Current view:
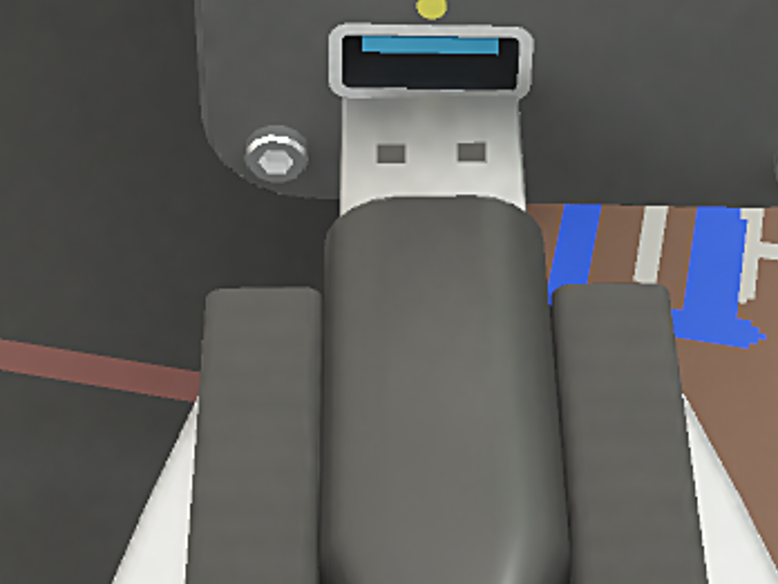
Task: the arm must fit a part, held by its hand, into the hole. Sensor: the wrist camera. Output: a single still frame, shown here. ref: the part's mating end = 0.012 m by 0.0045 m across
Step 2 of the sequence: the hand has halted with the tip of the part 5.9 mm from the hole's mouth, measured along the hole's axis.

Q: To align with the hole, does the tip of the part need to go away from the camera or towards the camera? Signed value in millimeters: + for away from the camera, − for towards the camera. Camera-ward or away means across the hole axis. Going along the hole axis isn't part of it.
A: -0.1
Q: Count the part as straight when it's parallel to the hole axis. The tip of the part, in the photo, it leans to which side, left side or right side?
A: left
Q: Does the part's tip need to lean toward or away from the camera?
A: It needs to lean away from the camera.
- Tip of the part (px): (429, 118)
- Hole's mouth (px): (430, 62)
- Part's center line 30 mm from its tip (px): (441, 472)
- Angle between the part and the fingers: 0.2 degrees
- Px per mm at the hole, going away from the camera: 10.9
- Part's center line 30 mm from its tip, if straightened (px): (426, 461)
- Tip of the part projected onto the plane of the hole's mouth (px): (430, 63)
